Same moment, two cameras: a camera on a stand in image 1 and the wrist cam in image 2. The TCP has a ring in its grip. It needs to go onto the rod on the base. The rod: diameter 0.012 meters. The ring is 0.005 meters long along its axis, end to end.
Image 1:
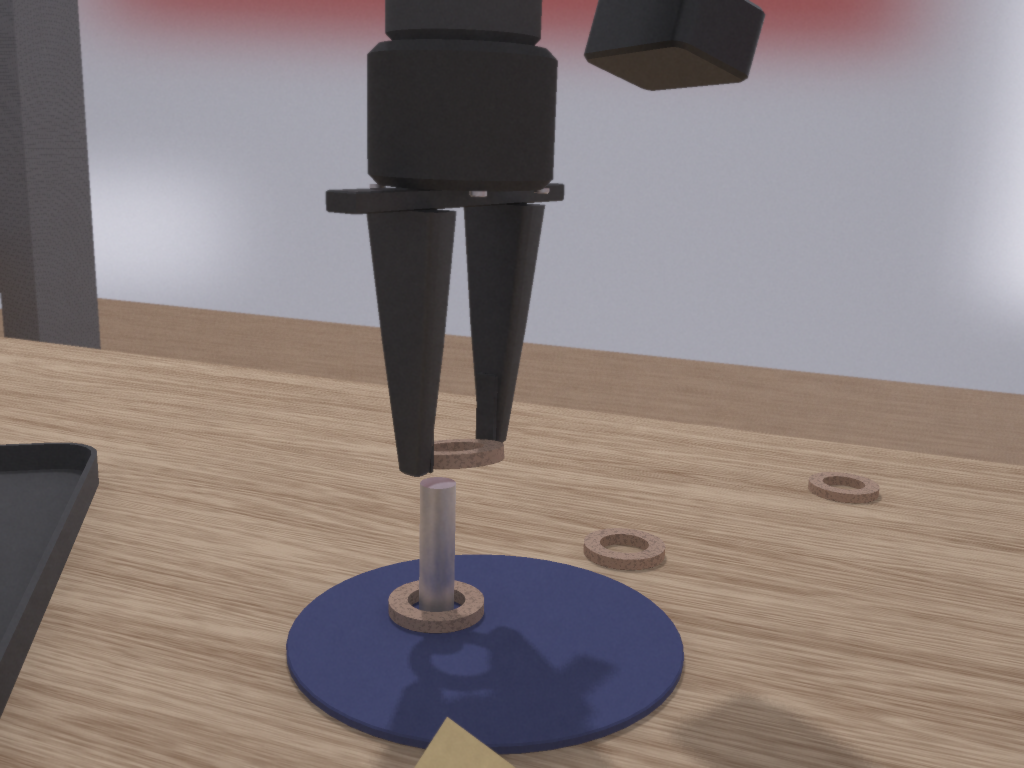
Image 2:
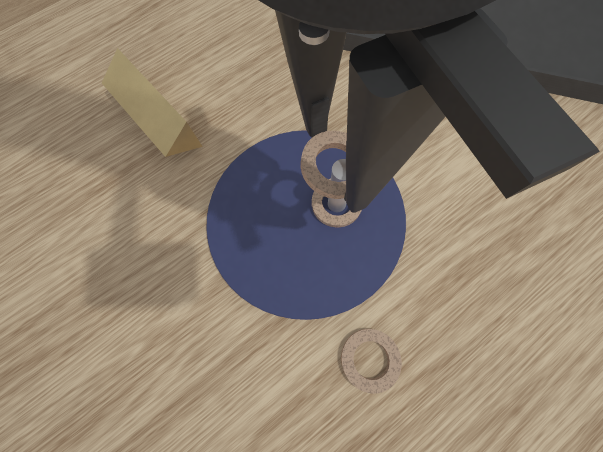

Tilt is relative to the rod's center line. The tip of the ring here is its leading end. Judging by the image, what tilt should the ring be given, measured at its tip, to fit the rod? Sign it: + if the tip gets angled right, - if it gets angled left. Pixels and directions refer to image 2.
9°
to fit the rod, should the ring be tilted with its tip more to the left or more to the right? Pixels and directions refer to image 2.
right
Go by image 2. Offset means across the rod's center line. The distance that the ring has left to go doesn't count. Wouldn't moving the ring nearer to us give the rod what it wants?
No
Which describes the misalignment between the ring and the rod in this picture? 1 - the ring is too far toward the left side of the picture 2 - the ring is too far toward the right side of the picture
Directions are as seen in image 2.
1
